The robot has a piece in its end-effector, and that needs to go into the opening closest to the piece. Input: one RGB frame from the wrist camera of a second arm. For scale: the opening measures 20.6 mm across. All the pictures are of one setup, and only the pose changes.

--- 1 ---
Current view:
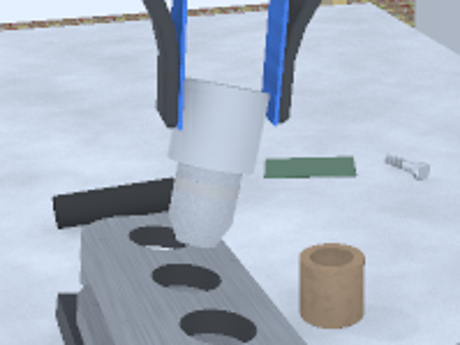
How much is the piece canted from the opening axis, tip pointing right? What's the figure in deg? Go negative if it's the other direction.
-5
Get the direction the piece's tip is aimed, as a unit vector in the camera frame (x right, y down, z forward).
[-0.19, 0.96, 0.19]

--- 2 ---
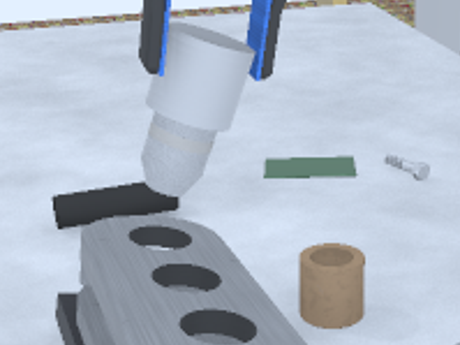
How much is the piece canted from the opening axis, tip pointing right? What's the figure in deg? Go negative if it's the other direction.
-12
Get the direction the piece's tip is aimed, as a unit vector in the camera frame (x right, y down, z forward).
[-0.31, 0.89, 0.34]
